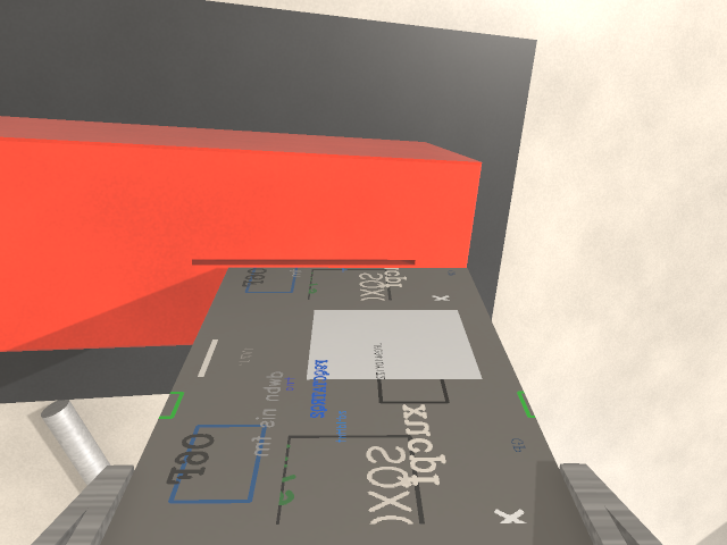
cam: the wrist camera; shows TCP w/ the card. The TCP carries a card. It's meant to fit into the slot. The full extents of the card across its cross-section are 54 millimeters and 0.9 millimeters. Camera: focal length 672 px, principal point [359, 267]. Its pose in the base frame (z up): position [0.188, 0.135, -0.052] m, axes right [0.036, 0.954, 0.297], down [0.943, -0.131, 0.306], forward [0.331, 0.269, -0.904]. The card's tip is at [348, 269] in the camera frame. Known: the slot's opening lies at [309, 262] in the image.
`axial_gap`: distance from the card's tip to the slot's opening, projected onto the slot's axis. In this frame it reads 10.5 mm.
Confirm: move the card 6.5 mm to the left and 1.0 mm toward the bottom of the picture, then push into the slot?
No. Tilt the card's tail end 16 degrees to the right and 2 degrees toward the top of the picture, pivoting on its tip. Twist it 6 degrees clockwise, as seen from its tail end. Then make that move, and slide it straight in.
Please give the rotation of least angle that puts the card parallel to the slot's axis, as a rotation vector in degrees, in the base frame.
[-17, -2, 0]
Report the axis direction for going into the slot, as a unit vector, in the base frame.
[0.00, 0.00, -1.00]
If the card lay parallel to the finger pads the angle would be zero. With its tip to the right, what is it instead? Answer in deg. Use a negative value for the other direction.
0
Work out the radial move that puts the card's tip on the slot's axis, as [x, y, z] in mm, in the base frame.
[0.8, -6.6, 0.0]
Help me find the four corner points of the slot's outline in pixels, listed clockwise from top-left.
[196, 259], [412, 259], [411, 265], [196, 265]
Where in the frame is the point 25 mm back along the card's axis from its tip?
[348, 316]
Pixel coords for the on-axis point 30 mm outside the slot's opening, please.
[344, 307]
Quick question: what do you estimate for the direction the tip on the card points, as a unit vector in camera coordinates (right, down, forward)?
[-0.02, -0.36, 0.93]
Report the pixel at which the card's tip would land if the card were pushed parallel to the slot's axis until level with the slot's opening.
[335, 255]
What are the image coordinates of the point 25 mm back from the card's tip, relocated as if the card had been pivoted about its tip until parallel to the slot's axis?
[384, 309]
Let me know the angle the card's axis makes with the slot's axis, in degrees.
17
